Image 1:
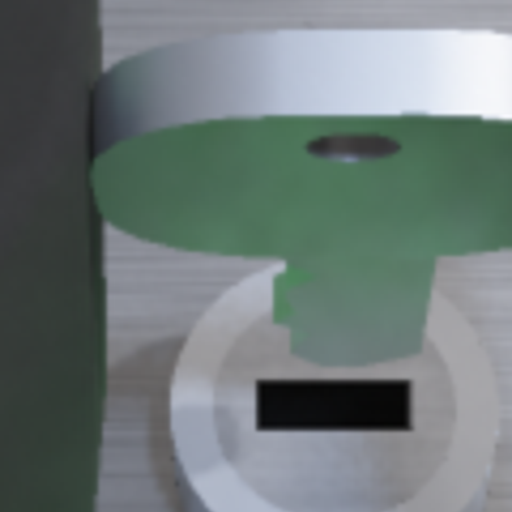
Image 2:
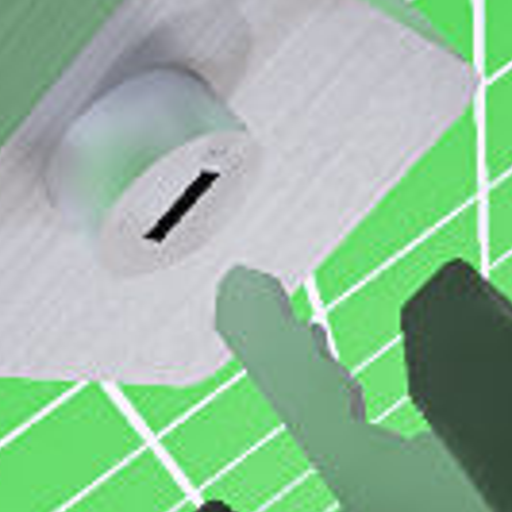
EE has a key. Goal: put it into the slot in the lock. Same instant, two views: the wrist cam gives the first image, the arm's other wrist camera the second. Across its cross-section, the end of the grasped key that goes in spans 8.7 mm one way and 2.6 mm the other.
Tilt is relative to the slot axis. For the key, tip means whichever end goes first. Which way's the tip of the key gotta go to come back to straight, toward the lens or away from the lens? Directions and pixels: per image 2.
Toward
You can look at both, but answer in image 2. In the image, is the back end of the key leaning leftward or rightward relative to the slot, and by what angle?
Leftward, 2°
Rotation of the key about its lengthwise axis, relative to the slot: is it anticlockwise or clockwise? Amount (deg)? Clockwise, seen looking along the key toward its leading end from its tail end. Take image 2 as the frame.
0 degrees
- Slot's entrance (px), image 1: (334, 405)
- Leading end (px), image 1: (342, 343)
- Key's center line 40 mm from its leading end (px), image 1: (350, 137)
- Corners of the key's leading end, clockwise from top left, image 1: (319, 321), (364, 321), (365, 366), (320, 366)
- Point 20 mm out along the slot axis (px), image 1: (341, 266)
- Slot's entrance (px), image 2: (181, 206)
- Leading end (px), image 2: (235, 276)
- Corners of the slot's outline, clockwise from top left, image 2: (203, 169), (220, 174), (160, 242), (142, 238)
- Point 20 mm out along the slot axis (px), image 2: (302, 353)
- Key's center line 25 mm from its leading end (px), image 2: (375, 465)
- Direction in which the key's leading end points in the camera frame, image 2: [-0.52, -0.70, 0.49]
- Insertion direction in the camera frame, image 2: [-0.60, -0.73, 0.34]
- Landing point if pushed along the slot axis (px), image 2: (179, 208)
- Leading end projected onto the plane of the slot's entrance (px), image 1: (339, 405)
